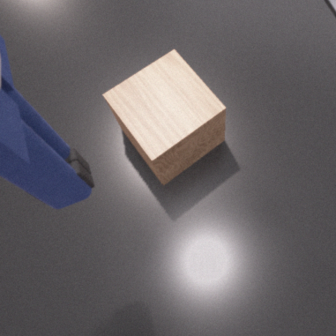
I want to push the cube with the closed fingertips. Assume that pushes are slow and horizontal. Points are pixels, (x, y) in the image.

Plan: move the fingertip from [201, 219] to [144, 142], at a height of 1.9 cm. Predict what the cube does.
It slides, and turns clockwise by about 40° (seen from above).
